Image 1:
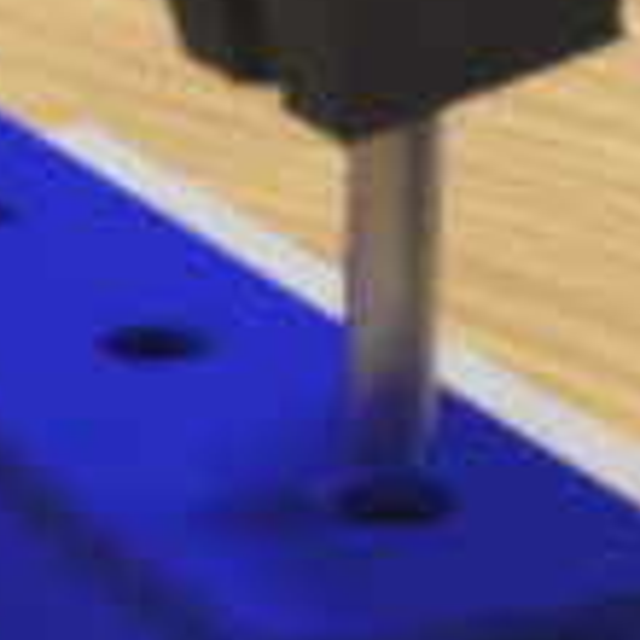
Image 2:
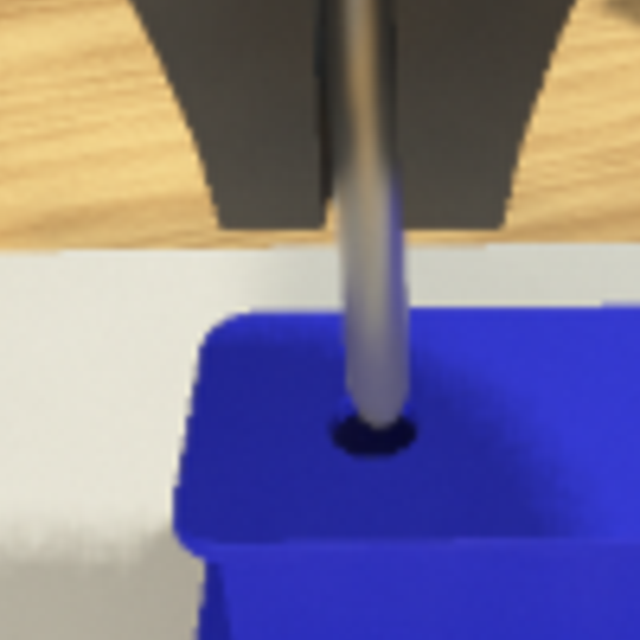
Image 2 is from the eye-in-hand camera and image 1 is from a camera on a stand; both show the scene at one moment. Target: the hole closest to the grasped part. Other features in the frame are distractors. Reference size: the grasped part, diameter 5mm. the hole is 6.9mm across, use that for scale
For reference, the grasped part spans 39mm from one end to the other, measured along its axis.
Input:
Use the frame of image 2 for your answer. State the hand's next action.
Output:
It's lined up and straight, so guide it straight in.
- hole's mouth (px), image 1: x=386, y=499
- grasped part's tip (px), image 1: x=386, y=462
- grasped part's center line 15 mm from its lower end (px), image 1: x=395, y=185
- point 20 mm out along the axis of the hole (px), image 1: x=397, y=129
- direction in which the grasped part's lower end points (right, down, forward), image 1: [0.00, 0.95, 0.31]
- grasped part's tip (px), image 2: x=380, y=409
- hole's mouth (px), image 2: x=374, y=423
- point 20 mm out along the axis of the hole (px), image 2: x=363, y=226
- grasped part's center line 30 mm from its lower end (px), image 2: x=363, y=86
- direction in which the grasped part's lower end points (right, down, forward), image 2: [0.00, 0.79, 0.62]
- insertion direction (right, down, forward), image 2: [0.00, 0.79, 0.62]
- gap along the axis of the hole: 2 mm
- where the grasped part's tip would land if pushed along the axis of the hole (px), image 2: x=381, y=425
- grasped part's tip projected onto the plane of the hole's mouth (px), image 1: x=385, y=495
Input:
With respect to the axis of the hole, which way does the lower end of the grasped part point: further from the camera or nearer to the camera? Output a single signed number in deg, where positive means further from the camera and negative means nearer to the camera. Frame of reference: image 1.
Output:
0
